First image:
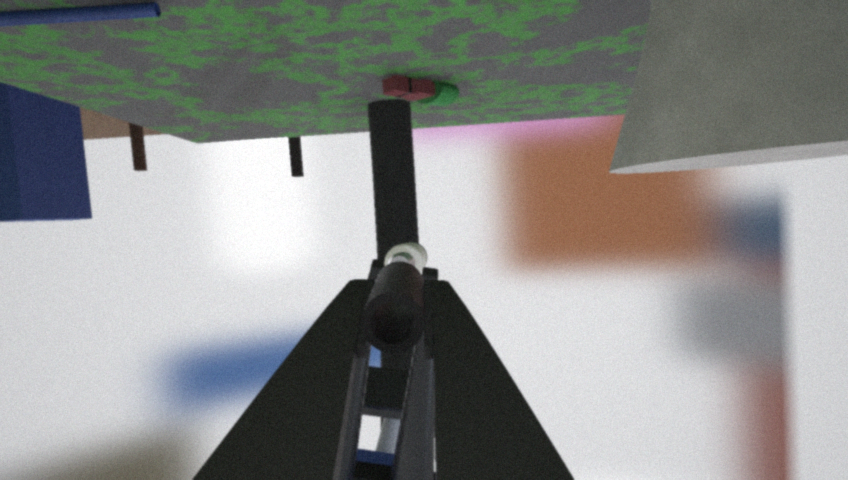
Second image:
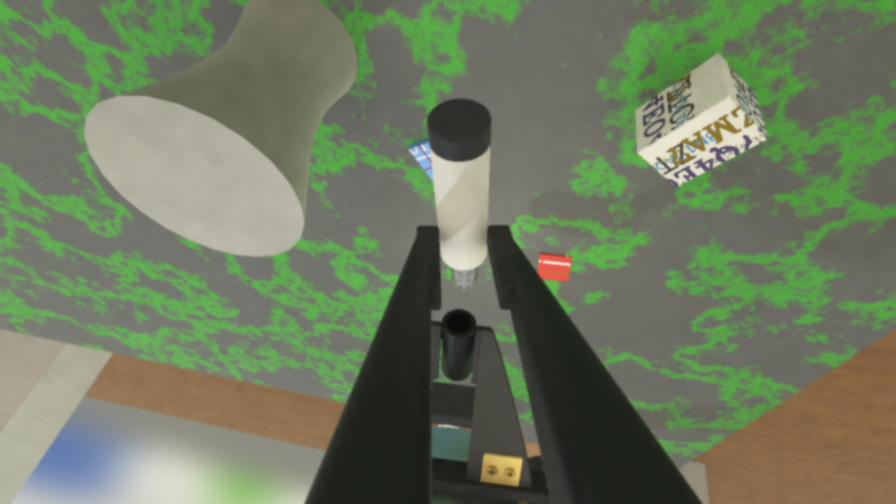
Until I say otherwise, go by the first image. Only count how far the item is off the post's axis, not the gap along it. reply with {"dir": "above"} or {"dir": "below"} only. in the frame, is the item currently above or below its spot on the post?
{"dir": "below"}

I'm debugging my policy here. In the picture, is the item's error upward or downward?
Downward

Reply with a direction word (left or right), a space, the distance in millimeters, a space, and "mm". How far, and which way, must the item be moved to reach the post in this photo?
left 2.4 mm

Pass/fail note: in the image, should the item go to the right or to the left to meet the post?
To the left

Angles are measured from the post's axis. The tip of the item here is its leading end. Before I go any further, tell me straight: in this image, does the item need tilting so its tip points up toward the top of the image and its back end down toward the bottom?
No

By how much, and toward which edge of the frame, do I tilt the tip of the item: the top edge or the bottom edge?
8° toward the bottom edge

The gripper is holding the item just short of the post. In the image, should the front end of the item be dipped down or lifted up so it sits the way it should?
down

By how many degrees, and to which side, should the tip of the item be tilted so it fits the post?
2° to the right

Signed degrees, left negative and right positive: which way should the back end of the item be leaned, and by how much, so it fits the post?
-2°

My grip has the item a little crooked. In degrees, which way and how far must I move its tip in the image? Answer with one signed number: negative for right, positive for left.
-2°
